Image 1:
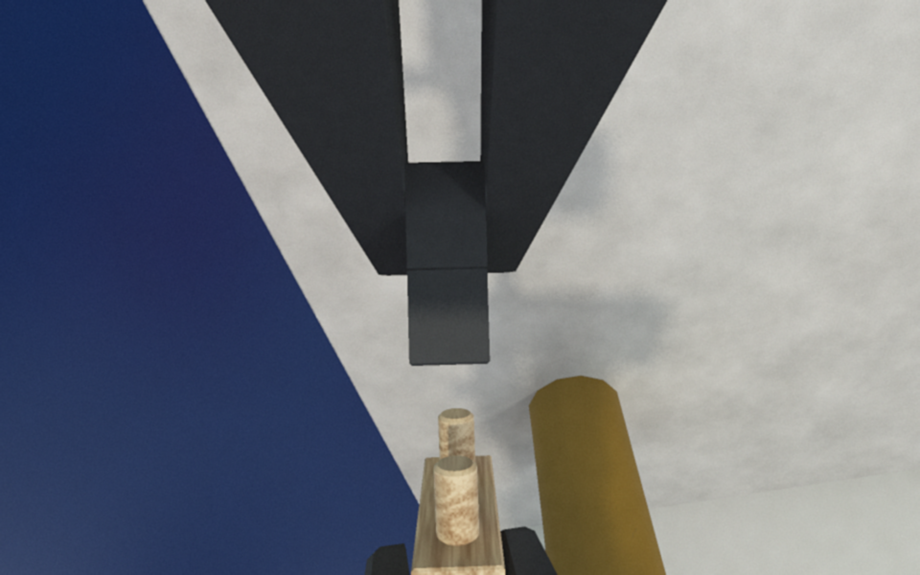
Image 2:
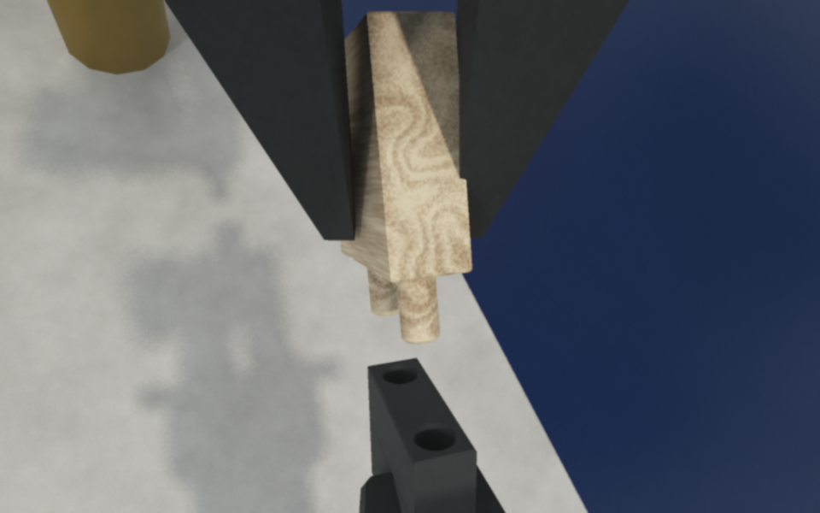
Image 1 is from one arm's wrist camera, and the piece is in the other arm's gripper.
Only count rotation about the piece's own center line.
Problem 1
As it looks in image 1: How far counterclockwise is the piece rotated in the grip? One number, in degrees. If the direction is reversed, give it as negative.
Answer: -17.4
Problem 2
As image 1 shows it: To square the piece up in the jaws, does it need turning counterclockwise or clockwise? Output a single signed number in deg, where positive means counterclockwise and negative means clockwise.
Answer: 17.4
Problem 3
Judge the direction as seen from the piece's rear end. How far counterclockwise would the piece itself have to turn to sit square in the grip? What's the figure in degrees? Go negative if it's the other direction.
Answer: -17.4
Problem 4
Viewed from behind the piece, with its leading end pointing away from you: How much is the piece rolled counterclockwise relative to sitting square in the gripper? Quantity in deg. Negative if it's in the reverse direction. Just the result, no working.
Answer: 17.4
